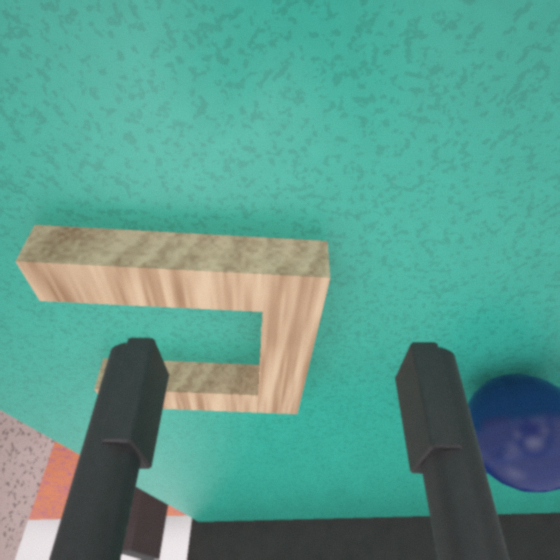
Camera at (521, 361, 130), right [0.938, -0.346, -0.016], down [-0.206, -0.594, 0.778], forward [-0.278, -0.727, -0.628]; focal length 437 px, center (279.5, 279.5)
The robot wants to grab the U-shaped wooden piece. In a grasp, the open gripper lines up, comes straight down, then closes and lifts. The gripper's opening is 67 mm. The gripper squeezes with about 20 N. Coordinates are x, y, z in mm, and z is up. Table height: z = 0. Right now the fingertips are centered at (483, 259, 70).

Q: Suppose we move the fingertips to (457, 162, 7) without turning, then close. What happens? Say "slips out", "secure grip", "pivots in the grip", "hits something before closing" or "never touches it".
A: secure grip

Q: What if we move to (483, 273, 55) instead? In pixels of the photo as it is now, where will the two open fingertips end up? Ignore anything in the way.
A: (145, 282) and (385, 286)

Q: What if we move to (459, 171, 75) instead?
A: (221, 468) and (375, 471)

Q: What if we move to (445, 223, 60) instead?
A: (131, 391) and (307, 394)
